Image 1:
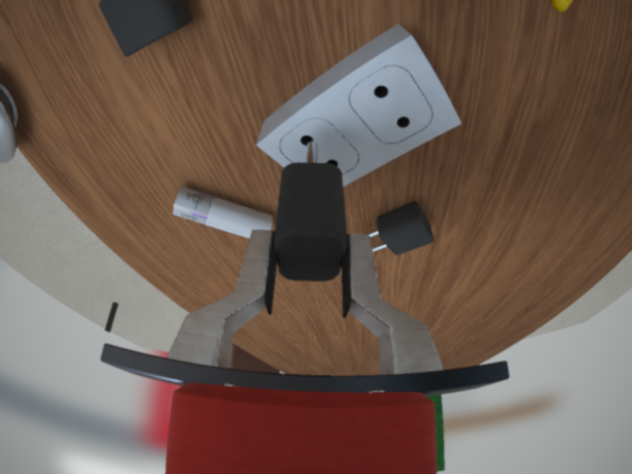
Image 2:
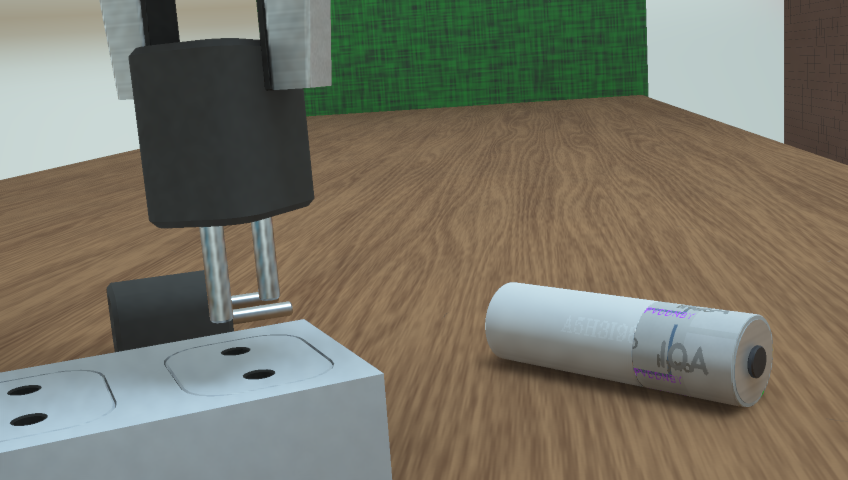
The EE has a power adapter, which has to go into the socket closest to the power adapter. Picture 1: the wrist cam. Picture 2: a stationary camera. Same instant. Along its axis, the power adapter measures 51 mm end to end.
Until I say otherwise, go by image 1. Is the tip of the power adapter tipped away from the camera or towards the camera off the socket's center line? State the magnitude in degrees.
Towards, 2 degrees

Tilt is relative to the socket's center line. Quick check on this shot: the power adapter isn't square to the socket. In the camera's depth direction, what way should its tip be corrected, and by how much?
Away from the camera, 2°

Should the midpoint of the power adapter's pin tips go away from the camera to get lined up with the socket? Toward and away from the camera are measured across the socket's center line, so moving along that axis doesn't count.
Yes

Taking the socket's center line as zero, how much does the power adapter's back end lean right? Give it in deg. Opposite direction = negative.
1

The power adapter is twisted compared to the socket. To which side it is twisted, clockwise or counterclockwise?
Clockwise
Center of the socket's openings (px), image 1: (319, 152)
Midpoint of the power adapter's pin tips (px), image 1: (311, 161)
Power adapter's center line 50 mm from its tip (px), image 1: (309, 259)
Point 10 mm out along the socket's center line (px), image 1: (319, 165)
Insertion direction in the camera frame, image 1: [0.03, -0.81, 0.59]
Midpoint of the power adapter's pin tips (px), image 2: (247, 309)
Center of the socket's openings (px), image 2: (246, 362)
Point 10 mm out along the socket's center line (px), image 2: (241, 314)
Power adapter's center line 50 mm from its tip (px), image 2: (218, 51)
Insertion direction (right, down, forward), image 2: [0.07, 0.98, 0.18]
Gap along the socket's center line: 12.2 mm
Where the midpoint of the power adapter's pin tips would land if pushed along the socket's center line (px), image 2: (253, 369)
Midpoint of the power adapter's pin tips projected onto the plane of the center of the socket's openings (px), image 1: (312, 145)

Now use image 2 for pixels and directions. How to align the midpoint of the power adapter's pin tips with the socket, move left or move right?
Left

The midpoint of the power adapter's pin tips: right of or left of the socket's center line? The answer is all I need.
Right
